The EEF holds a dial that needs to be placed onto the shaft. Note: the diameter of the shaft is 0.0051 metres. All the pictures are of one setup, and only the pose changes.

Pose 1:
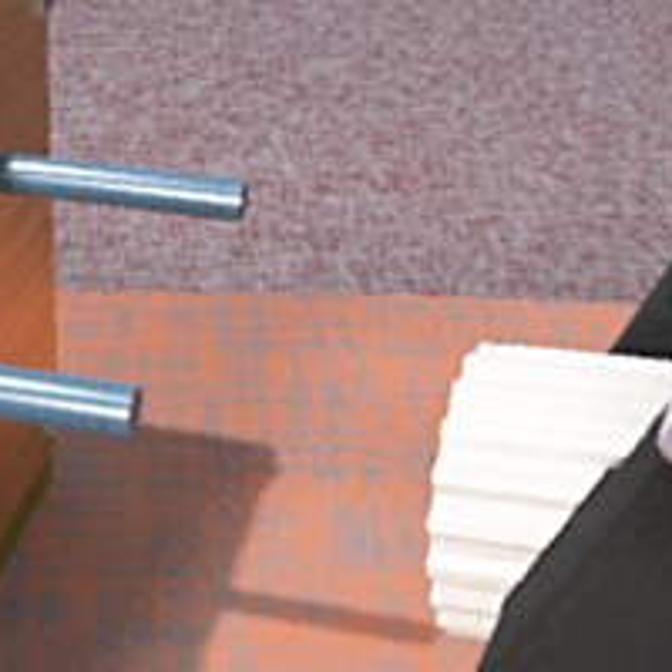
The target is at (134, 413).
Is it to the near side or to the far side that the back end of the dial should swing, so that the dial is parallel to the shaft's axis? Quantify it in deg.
far side, 15°

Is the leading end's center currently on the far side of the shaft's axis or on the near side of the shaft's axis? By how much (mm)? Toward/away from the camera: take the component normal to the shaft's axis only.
near side, 3 mm

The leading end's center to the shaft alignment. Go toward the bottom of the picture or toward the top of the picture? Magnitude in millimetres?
up, 2 mm

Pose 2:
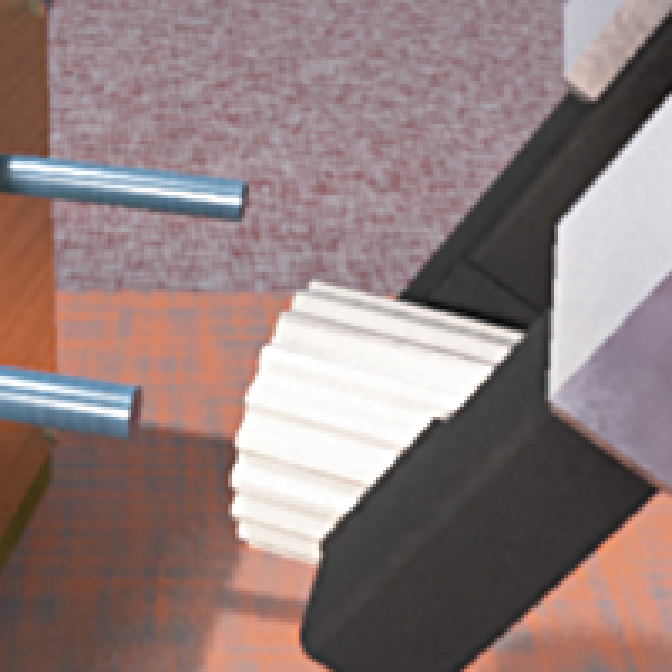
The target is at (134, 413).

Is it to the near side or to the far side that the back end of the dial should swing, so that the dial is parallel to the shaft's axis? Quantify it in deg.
far side, 10°

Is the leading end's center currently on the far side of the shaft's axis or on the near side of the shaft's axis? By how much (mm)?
far side, 4 mm

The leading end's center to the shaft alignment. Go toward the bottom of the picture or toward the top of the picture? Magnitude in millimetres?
down, 2 mm

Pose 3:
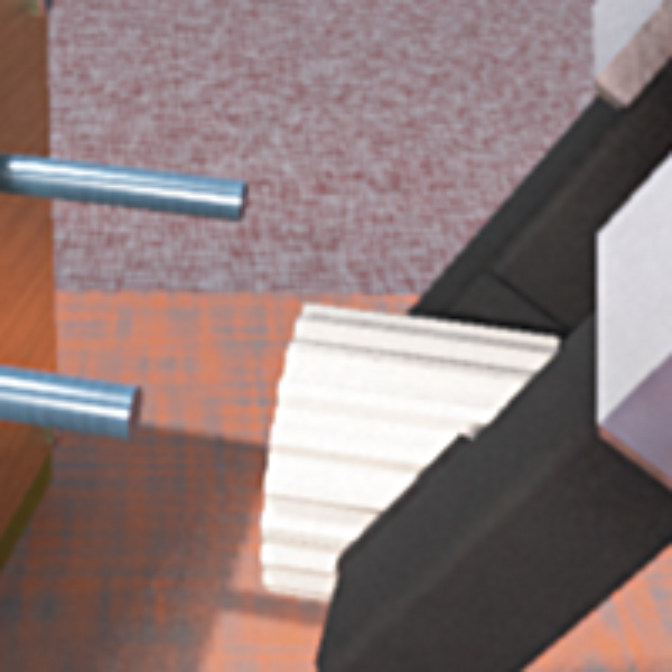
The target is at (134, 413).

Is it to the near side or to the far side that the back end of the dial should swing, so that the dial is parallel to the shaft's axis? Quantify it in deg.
0°

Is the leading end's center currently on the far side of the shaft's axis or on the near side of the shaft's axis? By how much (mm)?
near side, 4 mm

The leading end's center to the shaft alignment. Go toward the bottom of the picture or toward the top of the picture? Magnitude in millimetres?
up, 1 mm

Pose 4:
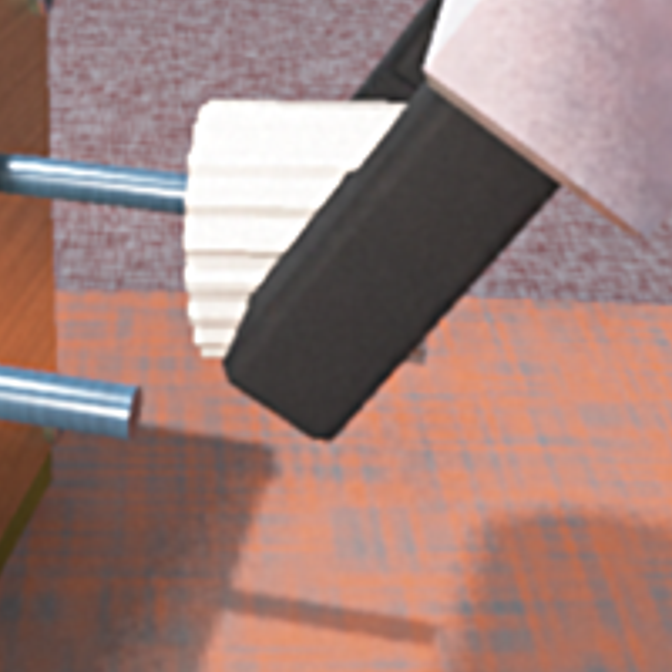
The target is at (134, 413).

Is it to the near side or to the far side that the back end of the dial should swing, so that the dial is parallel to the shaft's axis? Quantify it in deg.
near side, 1°

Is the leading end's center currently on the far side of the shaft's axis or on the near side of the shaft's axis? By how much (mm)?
far side, 11 mm

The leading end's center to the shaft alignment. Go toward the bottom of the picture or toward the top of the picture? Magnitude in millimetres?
down, 18 mm
